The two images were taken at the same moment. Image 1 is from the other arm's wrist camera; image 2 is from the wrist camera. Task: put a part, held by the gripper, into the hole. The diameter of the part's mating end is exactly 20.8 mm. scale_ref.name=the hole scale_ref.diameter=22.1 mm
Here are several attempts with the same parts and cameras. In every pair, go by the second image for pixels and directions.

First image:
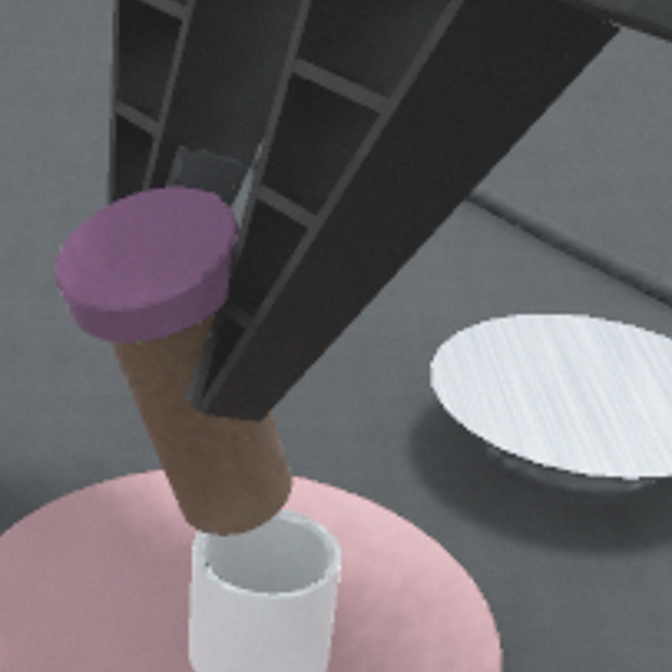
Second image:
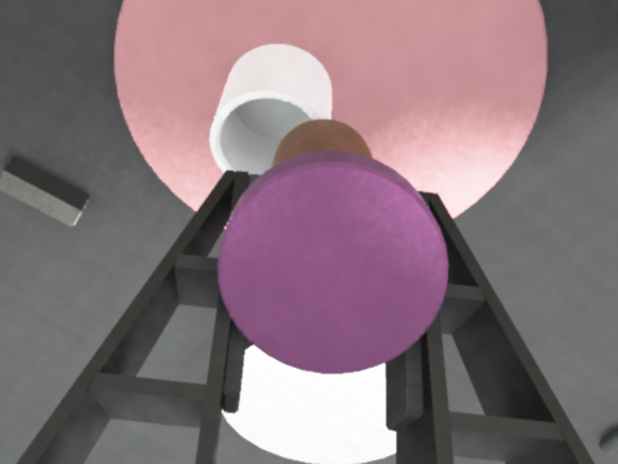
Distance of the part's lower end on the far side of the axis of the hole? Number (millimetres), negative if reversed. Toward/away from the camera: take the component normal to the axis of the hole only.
1
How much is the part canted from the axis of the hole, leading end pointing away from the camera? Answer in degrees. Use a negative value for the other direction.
20.8
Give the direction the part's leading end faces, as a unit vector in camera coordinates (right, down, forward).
[0.08, -0.27, 0.96]

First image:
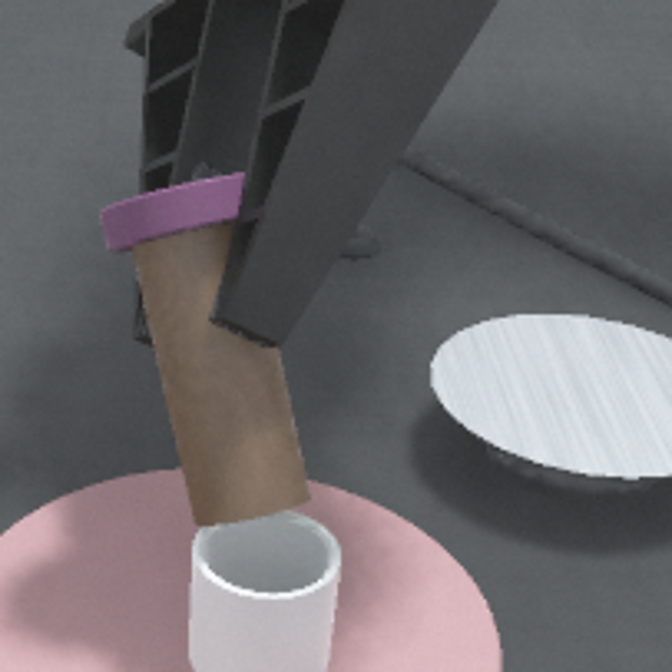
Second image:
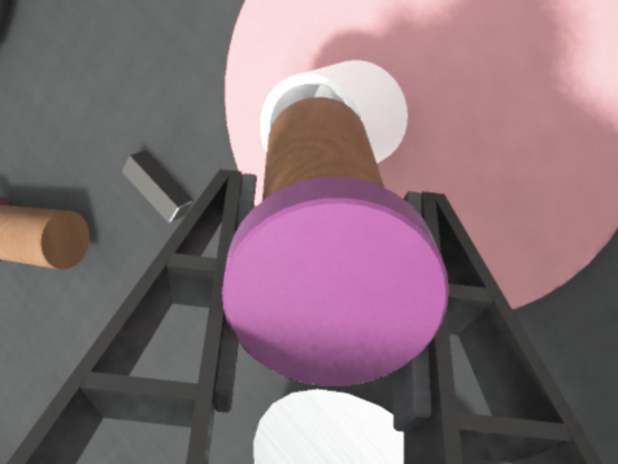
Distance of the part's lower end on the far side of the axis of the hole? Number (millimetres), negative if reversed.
-4
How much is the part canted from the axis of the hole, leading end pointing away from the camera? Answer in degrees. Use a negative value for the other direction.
25.8
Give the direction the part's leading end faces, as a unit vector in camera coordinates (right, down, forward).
[0.04, -0.42, 0.91]

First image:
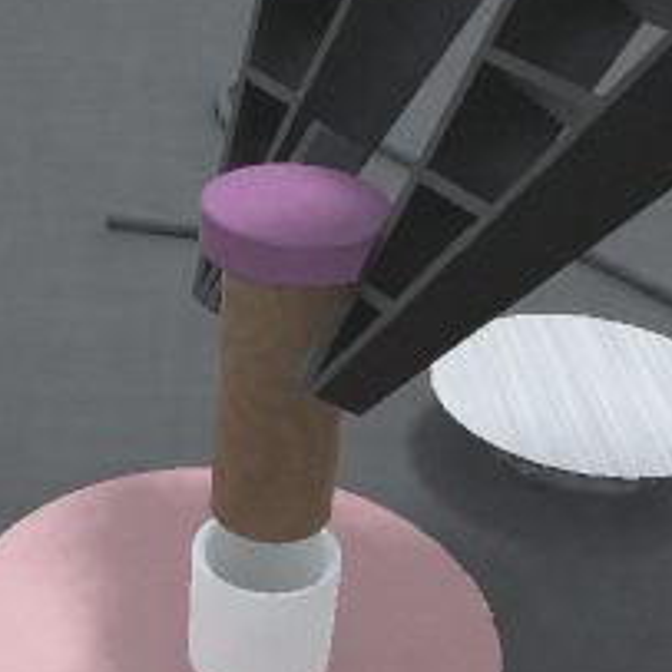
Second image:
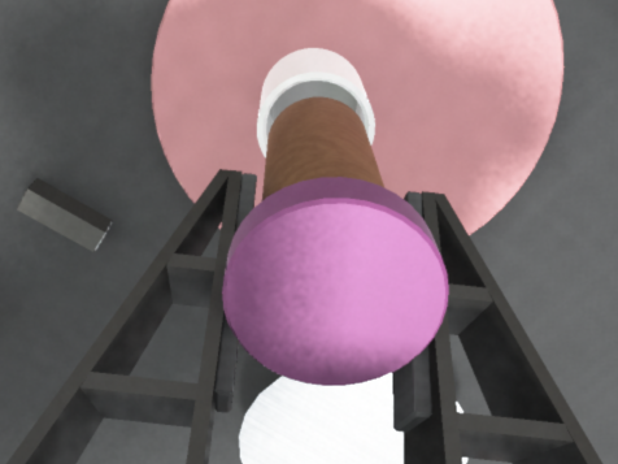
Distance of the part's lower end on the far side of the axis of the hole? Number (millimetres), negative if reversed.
0
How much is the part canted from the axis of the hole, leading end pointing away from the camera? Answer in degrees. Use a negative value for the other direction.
0.0
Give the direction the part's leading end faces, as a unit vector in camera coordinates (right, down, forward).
[0.04, -0.42, 0.91]

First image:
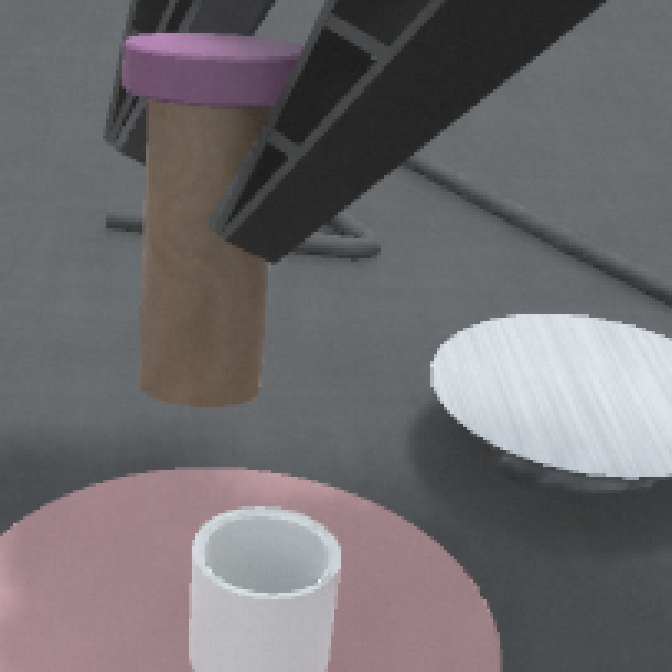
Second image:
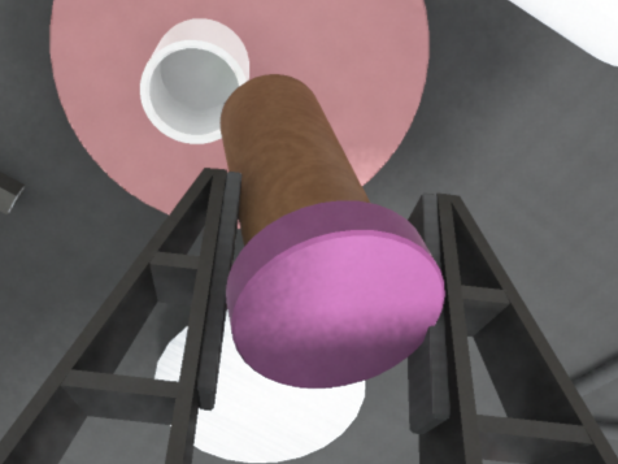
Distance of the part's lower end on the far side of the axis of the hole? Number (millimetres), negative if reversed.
-5
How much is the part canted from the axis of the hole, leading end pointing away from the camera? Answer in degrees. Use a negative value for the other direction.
-5.8
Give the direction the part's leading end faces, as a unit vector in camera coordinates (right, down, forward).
[-0.15, -0.55, 0.82]

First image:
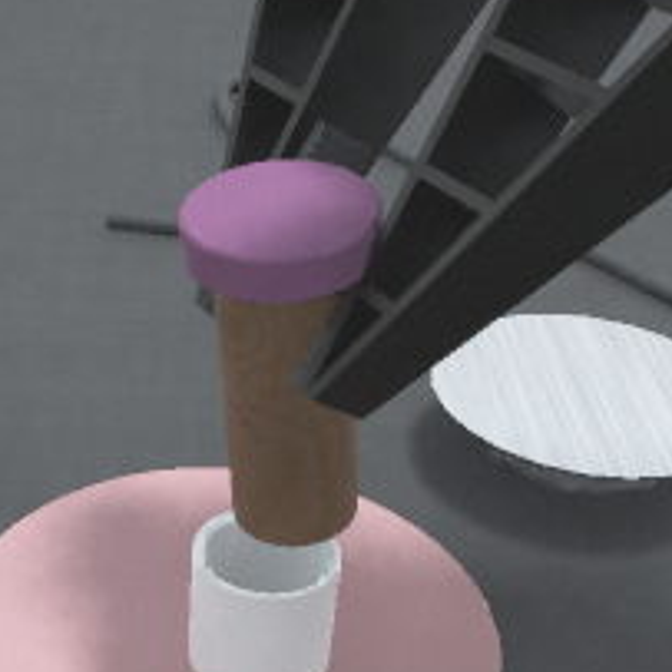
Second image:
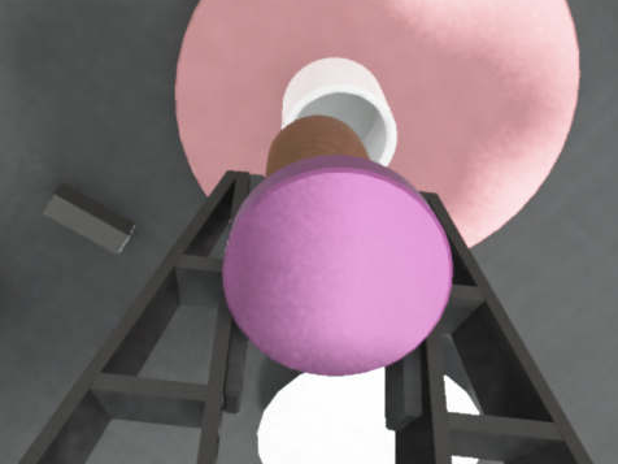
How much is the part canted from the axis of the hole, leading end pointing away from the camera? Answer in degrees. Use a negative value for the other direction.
8.4
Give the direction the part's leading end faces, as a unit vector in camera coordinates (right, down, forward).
[0.04, -0.30, 0.95]
